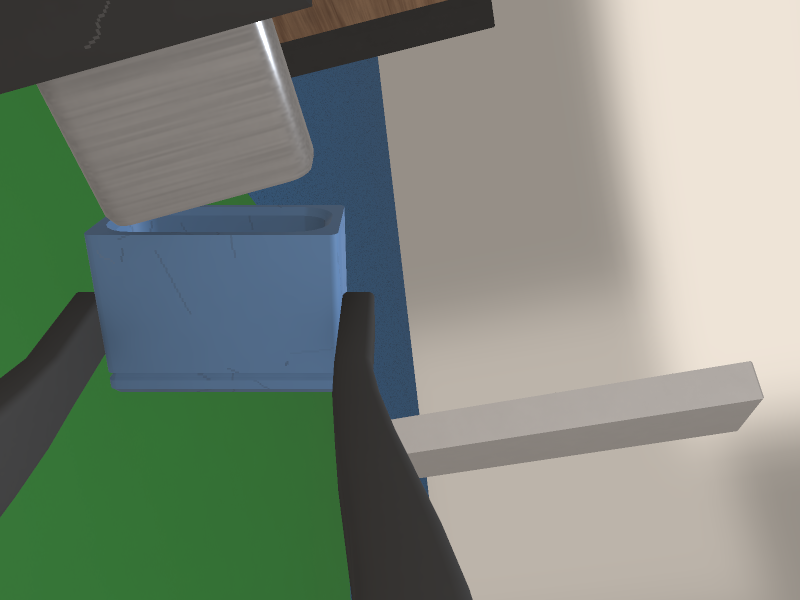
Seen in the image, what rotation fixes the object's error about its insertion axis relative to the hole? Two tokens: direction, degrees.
clockwise 6

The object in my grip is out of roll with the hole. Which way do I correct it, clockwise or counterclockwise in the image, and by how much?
Clockwise, by 6°.

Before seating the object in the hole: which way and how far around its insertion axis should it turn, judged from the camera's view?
clockwise 6°

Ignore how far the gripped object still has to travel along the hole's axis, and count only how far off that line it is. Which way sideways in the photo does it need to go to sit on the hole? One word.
right

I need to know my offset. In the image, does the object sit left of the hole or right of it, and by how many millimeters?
Left of it, 0.6 mm

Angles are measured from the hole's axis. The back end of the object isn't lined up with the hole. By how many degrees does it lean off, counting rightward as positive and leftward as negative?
-16°

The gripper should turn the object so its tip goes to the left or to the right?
So the tip goes to the left.

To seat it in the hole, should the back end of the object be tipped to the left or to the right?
right

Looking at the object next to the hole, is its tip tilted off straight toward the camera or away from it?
Its tip is tilted off away from the camera.

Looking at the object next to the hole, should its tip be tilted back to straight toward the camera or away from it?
Its tip should be tilted back toward the camera.

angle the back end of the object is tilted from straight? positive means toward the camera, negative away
+8°

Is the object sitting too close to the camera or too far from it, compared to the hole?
Too close
